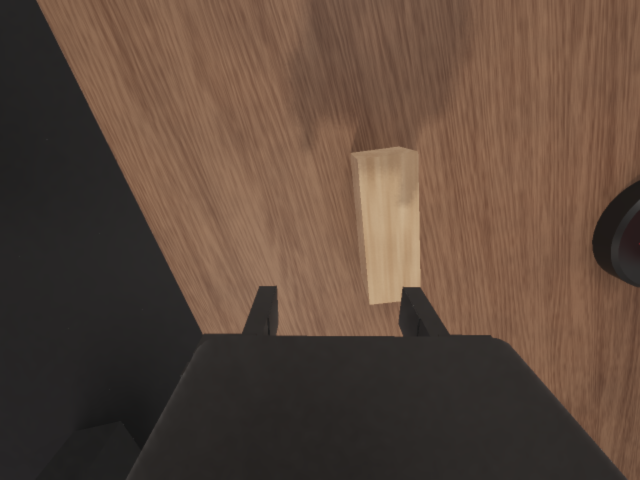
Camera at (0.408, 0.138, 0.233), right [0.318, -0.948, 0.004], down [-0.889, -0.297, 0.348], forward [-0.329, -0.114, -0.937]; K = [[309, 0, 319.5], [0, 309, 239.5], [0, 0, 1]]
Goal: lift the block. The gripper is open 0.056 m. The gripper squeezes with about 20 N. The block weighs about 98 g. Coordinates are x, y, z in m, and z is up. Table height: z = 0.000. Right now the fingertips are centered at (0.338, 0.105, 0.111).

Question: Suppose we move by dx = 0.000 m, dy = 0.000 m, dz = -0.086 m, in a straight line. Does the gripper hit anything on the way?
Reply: Yes
